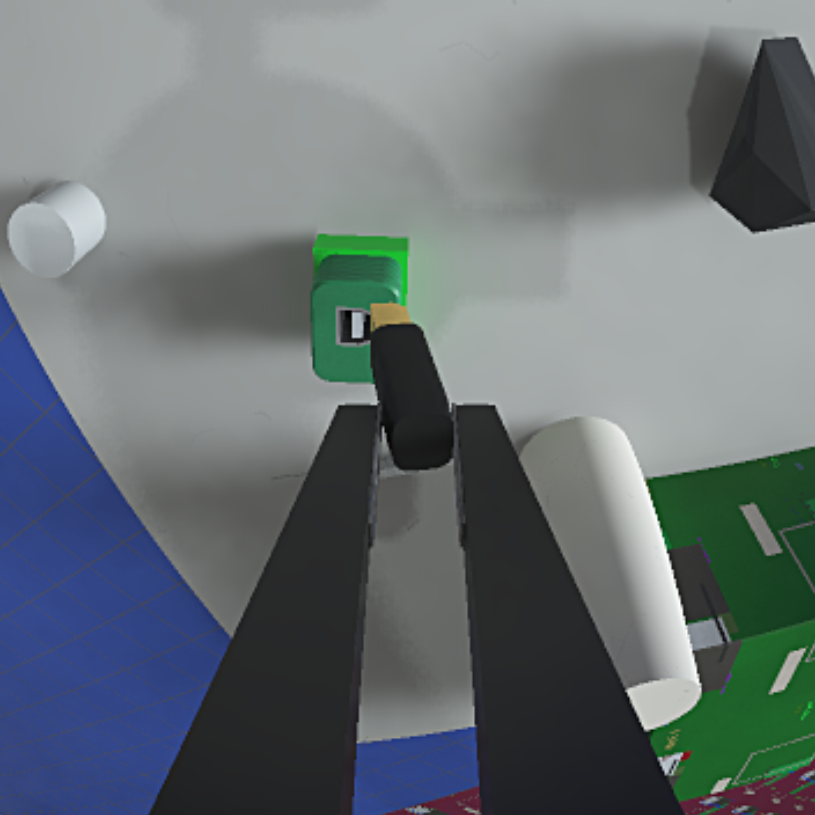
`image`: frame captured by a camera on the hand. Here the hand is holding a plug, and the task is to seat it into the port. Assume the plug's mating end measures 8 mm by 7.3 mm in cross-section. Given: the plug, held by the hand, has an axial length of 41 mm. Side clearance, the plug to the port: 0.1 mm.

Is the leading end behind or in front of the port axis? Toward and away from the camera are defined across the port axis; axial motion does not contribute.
In front
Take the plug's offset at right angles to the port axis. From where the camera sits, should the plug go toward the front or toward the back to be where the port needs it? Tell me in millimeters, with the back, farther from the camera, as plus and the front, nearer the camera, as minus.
+8.6 mm
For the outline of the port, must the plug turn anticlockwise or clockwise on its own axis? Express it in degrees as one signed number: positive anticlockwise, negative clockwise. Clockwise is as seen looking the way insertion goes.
-2
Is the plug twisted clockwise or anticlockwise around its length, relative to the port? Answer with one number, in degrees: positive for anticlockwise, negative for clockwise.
2
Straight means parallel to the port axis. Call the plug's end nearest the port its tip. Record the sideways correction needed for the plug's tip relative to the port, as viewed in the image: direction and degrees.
Right, 10°
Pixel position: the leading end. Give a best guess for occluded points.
(388, 319)
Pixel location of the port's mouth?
(356, 327)
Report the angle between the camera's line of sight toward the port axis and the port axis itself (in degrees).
29
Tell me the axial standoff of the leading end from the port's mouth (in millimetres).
10.5
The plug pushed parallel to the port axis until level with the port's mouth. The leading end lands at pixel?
(390, 296)
